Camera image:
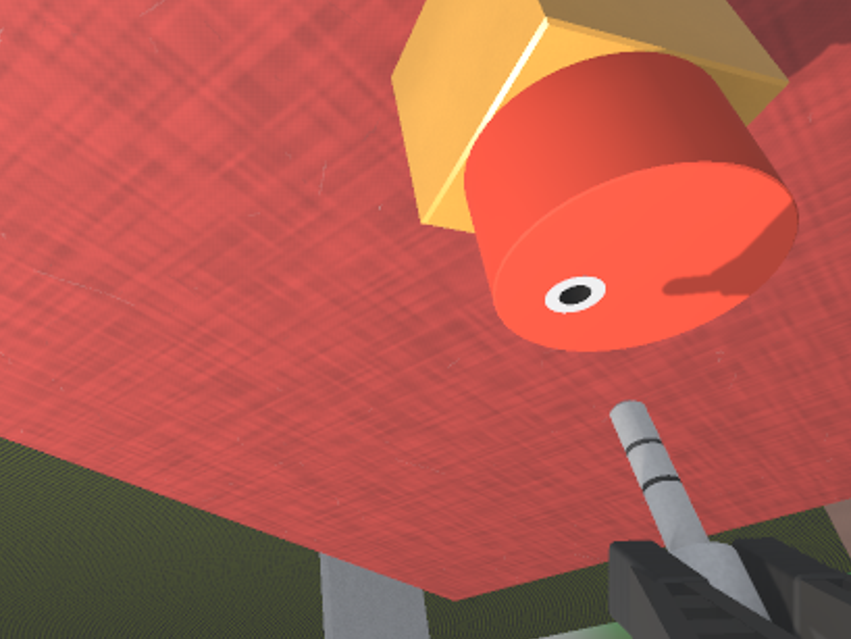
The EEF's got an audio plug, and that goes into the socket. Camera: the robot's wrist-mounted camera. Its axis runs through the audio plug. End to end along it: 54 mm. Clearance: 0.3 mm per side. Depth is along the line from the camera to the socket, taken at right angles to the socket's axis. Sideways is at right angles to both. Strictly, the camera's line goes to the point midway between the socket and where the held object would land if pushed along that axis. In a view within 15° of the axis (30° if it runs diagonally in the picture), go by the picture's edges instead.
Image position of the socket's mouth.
[575, 294]

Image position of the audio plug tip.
[625, 407]

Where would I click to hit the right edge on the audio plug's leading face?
[637, 403]

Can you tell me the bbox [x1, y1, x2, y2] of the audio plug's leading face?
[613, 400, 637, 414]

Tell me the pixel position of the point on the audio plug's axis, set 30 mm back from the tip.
[694, 560]

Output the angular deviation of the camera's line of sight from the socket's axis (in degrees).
55.4 degrees

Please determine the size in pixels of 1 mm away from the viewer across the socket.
2.6

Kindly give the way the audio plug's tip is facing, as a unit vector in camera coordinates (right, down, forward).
[-0.03, -0.69, 0.72]

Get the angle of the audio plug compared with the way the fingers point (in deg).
42.2 degrees

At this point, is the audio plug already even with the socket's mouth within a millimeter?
No

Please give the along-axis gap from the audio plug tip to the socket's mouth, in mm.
30 mm

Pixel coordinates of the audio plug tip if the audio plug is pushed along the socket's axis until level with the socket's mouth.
[580, 286]

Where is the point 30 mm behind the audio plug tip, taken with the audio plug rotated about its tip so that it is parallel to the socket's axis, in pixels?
[685, 569]

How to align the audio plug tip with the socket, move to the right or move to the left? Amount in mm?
Left, 2 mm

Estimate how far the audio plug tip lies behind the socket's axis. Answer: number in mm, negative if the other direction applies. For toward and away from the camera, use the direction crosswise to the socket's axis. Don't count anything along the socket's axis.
-3

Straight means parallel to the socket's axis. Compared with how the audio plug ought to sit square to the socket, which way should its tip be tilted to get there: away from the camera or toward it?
Toward it

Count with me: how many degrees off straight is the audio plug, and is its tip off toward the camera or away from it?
6.3 degrees, away from the camera.

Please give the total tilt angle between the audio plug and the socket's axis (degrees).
7.2 degrees
